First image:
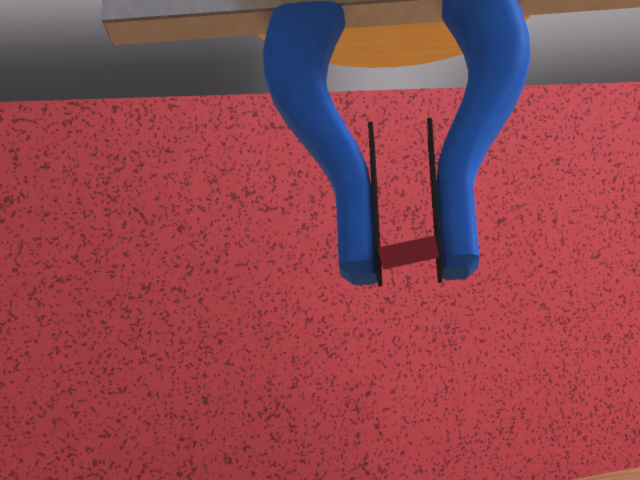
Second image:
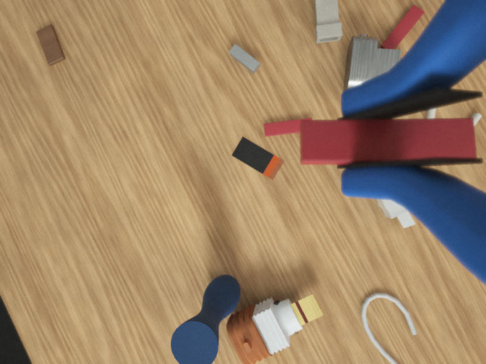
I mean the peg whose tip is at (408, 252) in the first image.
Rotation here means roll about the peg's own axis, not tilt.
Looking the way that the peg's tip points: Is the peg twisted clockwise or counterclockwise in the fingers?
Clockwise
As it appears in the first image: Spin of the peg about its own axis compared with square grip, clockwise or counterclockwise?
Counterclockwise
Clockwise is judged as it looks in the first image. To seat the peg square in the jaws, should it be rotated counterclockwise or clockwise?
Clockwise
